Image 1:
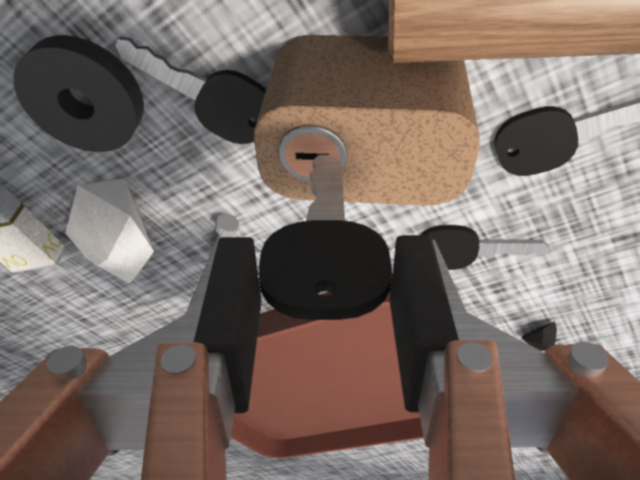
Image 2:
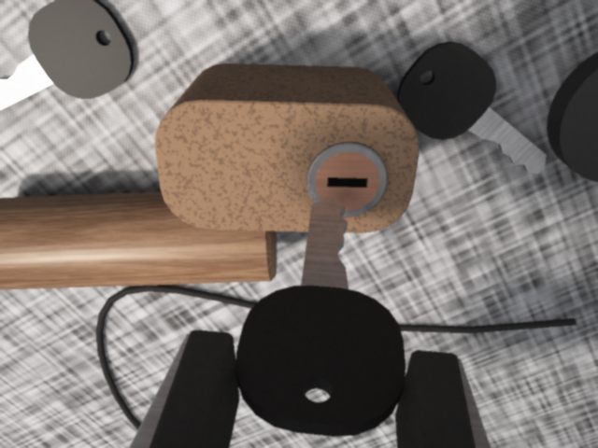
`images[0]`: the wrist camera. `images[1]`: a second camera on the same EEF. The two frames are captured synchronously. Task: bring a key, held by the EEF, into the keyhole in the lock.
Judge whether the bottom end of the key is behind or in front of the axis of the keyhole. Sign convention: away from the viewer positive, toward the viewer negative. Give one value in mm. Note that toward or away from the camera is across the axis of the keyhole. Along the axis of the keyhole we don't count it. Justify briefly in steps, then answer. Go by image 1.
Image 1: tip at [324, 158], keyhole at [312, 156]
Image 2: tip at [332, 201], keyhole at [347, 182]
Let g be the gap along the axis, d the offset away from image 1's camera, and s the offset to the right in image 1
s ≈ 3.1 mm
In image 1 it looks 0.0 mm out along the axis: 0.63 g + 0.78 d - 0.01 s = 0.0
In image 2 it looks 3.5 mm out along the axis: 0.43 g - 0.83 d - 0.35 s = 3.5
Solving: g = 4.2 mm, d = -3.3 mm
Answer: -3.3

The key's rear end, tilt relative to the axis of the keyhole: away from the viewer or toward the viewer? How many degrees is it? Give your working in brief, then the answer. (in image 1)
If it were straight, the key would be seen about 39° from end-on
It's seen about 30° from end-on
Its rear end leans 39 - 30 = 9° toward the viewer, so its tip points away from the viewer
Answer: 9° toward

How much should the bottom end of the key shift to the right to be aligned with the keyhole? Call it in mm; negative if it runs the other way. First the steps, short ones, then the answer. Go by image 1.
Tip at [324, 158], keyhole at [312, 156]
Gap along the axis ≈ 4.2 mm
Pushed straight in, it lands at [325, 148]
Its miss has a component of 11.8 px to the right
Scale that way ≈ 3.77 px/mm
Offset = 11.8 / 3.77 = 3.1 mm
Answer: -3.1
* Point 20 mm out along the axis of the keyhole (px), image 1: [303, 208]
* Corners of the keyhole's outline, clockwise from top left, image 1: [295, 152], [329, 153], [329, 160], [295, 159]
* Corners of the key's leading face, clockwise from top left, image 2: [326, 197], [338, 198], [337, 205], [325, 204]
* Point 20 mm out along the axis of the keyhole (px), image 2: [356, 226]
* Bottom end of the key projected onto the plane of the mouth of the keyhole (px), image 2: [331, 193]

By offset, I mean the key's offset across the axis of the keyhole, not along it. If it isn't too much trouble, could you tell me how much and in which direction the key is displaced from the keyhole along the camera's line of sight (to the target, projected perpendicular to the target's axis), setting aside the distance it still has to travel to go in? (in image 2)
2.0 mm away from the camera

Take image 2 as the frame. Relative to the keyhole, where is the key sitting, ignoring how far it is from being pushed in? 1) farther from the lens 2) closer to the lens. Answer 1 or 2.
1
